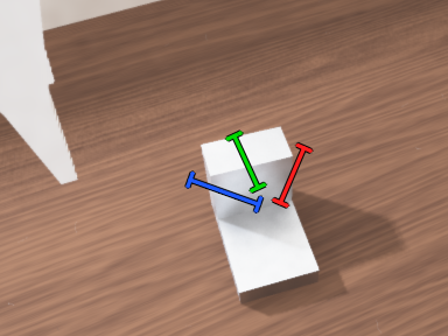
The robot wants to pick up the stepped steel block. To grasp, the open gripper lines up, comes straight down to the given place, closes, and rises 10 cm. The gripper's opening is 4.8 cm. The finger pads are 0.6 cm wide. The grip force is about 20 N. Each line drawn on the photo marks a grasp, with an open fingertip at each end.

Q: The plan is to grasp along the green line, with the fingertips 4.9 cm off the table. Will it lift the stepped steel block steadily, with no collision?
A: Yes
